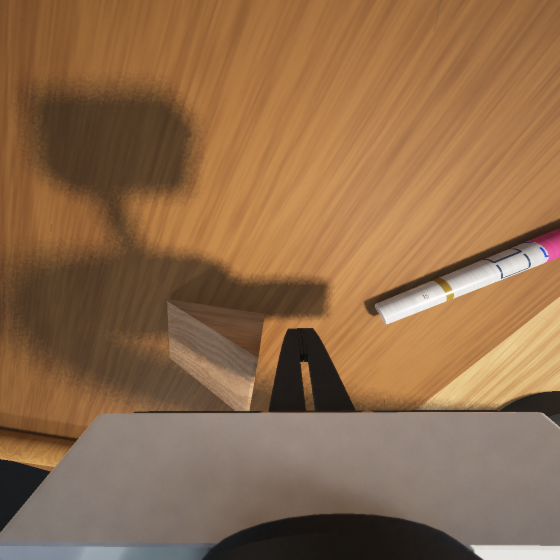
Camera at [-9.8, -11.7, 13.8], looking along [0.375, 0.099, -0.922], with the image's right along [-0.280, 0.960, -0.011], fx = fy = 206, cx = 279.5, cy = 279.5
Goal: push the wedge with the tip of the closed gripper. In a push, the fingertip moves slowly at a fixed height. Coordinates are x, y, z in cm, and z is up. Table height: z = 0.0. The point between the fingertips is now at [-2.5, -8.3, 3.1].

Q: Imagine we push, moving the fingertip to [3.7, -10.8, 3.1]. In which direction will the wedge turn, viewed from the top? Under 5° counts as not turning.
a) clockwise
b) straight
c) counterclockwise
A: a
